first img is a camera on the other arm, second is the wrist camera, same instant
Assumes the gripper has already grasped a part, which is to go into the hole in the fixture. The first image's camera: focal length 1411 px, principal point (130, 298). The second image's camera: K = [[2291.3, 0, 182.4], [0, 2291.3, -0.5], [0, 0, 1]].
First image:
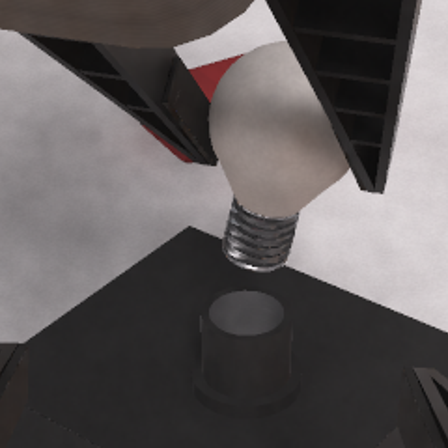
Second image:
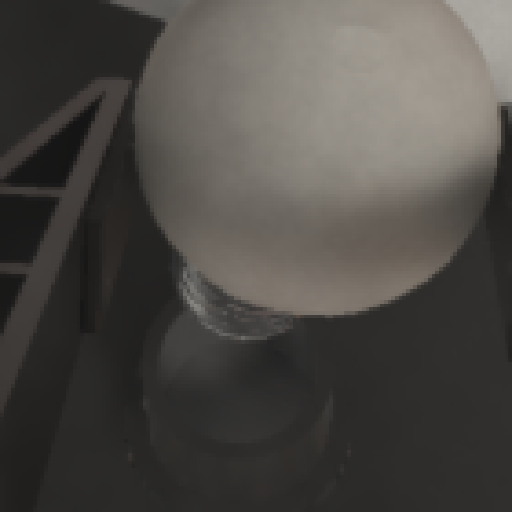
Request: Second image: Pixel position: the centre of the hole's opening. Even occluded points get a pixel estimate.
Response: (238, 365)
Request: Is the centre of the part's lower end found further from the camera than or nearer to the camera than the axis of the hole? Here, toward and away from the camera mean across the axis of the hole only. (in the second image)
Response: Further
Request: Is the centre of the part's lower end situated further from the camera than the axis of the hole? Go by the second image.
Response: Yes
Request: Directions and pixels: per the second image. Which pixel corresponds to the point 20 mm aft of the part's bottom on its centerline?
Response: (295, 171)
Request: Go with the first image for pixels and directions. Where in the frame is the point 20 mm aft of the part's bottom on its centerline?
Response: (278, 156)
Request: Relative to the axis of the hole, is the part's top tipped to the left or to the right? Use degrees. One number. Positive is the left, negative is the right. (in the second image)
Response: -11
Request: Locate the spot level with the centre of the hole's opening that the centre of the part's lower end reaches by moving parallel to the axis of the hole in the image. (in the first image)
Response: (254, 299)
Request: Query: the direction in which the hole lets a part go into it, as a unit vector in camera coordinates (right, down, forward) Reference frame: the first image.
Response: [0.05, 0.81, 0.59]
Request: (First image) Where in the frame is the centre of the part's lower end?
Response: (254, 252)
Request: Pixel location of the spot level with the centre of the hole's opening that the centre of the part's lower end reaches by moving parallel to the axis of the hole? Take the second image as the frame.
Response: (242, 318)
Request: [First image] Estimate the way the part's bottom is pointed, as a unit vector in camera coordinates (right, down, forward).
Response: [-0.14, 0.77, 0.63]
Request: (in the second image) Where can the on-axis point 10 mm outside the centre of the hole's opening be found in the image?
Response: (237, 322)
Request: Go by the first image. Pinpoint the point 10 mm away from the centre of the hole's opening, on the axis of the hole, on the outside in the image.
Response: (246, 265)
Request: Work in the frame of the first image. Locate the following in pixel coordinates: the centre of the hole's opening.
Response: (246, 312)
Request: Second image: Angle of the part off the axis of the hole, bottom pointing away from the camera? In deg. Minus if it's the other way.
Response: 0
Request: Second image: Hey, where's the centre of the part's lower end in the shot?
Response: (242, 273)
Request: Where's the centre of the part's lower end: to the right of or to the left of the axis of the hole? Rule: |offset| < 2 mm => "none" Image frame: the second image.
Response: none
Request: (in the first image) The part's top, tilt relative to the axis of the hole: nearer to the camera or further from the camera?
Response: Nearer
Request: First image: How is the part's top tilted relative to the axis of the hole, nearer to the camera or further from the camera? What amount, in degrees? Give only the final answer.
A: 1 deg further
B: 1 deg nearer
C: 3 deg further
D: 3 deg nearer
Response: D
